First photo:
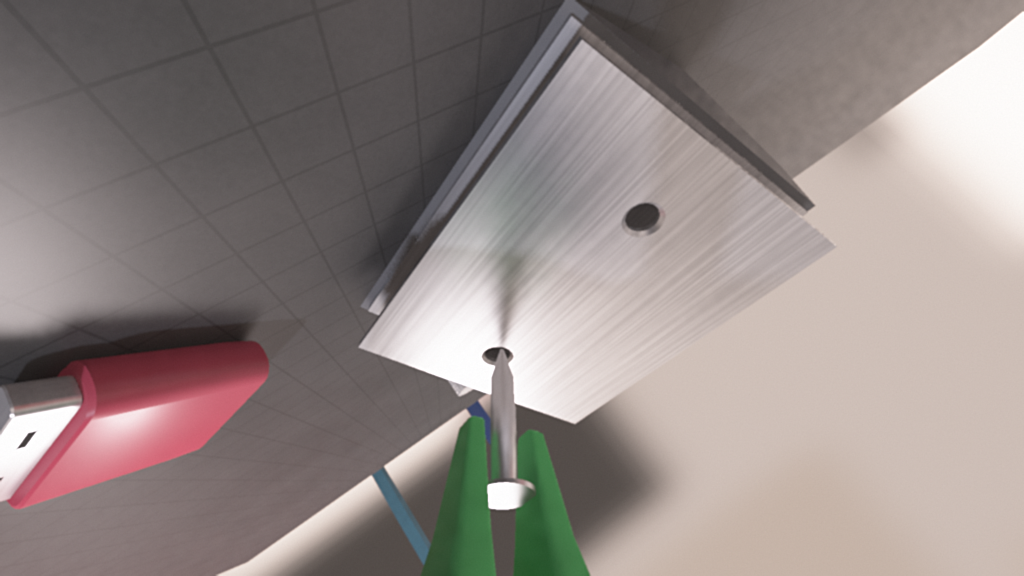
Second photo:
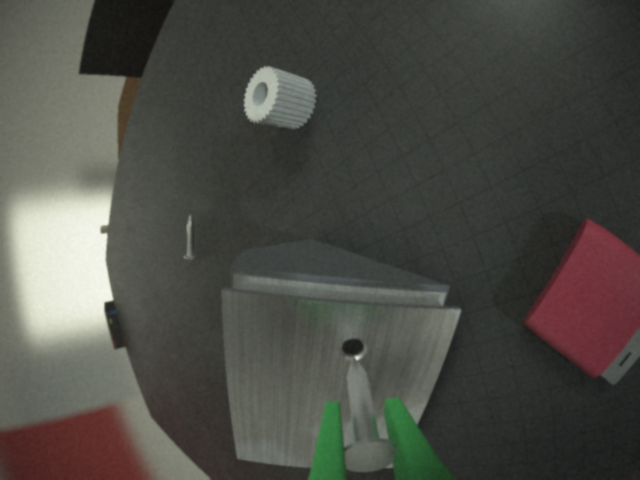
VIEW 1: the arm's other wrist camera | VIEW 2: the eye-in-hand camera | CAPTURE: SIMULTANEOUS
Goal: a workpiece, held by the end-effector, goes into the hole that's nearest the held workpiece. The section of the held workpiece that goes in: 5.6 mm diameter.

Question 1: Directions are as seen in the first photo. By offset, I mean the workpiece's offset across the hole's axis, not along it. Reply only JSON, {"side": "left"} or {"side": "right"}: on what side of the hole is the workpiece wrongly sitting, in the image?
{"side": "right"}
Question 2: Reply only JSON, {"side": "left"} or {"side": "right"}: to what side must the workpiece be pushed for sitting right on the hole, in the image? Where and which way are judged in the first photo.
{"side": "left"}
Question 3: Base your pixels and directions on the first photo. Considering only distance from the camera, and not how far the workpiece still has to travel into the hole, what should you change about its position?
Move it farther from the camera
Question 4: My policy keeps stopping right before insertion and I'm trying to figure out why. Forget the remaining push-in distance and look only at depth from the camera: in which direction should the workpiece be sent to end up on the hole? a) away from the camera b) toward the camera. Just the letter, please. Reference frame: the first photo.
a
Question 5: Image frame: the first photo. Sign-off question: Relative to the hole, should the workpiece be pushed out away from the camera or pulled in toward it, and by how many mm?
Out away from the camera, 2.9 mm
